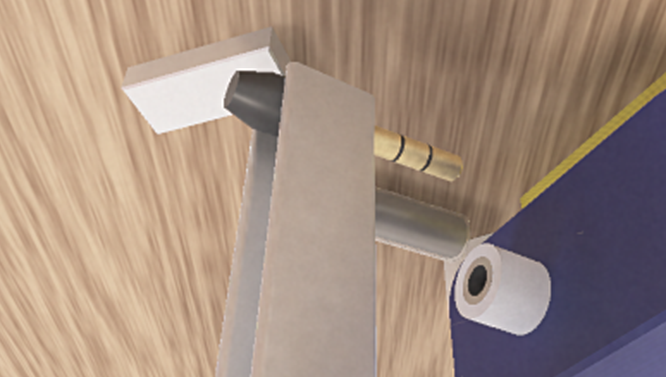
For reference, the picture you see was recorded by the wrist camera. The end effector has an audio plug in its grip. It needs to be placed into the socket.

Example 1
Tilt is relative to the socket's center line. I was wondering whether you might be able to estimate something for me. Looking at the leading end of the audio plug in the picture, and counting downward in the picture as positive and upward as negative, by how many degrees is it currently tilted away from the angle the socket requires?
-3°

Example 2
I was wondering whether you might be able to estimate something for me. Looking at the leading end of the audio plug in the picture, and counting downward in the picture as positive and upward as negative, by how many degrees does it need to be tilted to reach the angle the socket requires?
+3°

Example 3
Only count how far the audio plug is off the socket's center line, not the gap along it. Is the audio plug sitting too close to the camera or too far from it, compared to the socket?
Too far

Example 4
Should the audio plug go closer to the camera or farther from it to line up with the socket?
Closer

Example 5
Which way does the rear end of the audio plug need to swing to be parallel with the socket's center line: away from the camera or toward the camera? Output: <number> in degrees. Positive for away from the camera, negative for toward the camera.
+1

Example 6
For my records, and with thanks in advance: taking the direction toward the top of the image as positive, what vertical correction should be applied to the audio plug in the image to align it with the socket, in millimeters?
-21.3 mm
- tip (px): [457, 169]
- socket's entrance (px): [477, 280]
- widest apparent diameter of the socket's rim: 33 px
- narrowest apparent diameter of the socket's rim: 18 px
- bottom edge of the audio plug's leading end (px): [454, 178]
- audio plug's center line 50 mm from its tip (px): [261, 100]
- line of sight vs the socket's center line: 57°
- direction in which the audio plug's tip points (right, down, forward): [0.87, 0.31, 0.39]
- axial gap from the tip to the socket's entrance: 2.0 mm
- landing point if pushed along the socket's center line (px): [464, 172]
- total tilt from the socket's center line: 3°
